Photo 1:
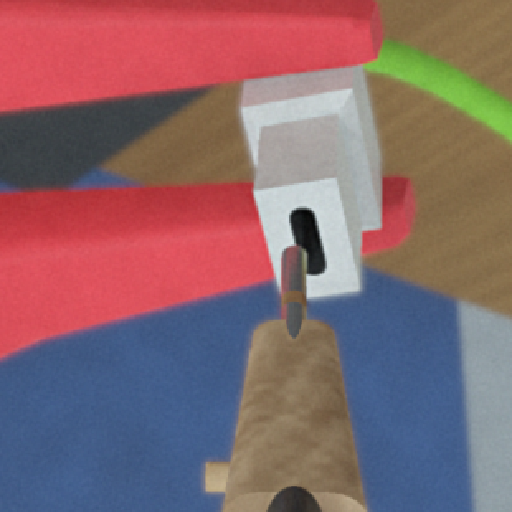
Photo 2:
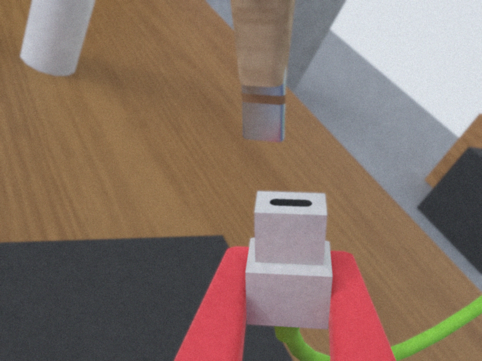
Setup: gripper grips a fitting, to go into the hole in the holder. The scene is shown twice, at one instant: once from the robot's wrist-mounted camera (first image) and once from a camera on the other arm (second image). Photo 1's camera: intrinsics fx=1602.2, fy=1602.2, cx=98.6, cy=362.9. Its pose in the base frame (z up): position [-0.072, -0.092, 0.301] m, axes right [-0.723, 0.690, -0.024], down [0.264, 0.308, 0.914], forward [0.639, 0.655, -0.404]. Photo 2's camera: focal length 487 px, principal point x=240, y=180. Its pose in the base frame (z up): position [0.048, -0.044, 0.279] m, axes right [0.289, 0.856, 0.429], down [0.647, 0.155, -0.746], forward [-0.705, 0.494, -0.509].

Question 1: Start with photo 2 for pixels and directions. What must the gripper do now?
Swing the fitting's tail end 2° towards the camera, pivoting on its tip. Turn it 11° counterclockwise, as seen from its tail end. Shift the fitting 4.5 mm right. Then guide it straight in.
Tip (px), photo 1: x=293, y=279
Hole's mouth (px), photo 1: x=308, y=242
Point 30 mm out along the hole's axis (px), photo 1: x=293, y=496
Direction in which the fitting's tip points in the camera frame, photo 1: [0.09, -0.63, 0.77]
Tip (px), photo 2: x=263, y=138
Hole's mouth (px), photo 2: x=290, y=202
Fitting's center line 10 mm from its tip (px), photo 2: x=263, y=74
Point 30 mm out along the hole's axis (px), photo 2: x=296, y=11
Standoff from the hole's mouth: 11.3 mm
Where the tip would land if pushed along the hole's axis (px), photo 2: x=263, y=201
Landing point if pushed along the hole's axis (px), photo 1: x=299, y=196
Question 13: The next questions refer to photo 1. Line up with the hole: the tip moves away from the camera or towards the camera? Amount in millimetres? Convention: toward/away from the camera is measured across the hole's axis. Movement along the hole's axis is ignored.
4.4 mm away
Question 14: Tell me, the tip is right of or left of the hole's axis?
Left
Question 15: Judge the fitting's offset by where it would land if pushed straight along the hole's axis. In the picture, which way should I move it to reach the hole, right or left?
right
